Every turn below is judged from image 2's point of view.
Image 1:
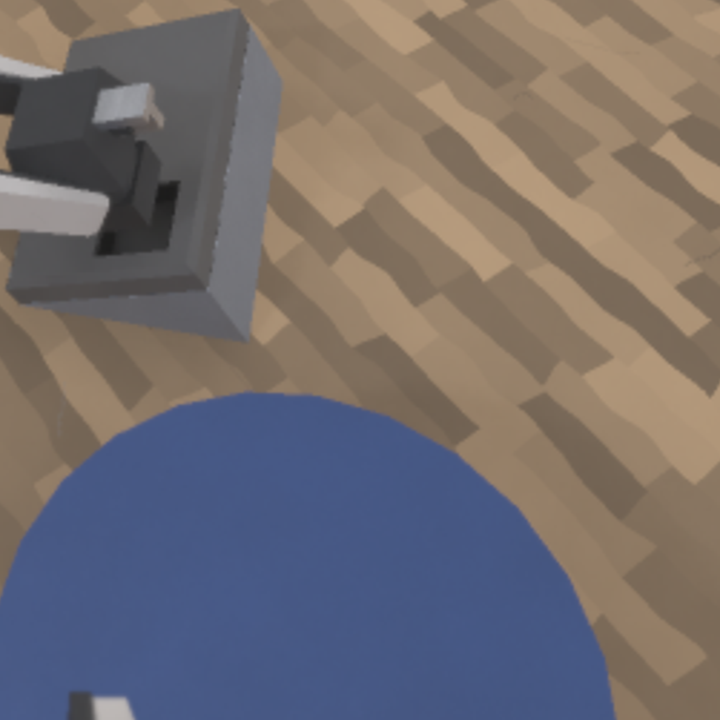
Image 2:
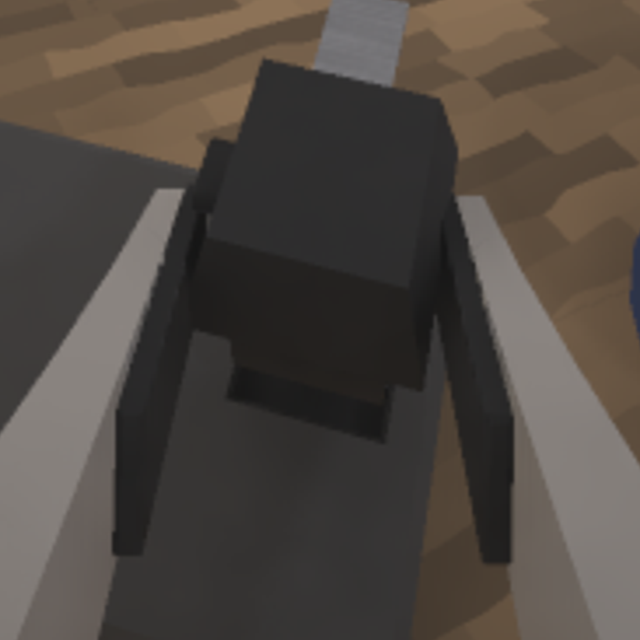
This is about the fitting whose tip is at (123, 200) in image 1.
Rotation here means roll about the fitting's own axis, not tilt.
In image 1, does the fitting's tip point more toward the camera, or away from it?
away
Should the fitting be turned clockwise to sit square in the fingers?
no
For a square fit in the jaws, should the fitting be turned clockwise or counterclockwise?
counterclockwise
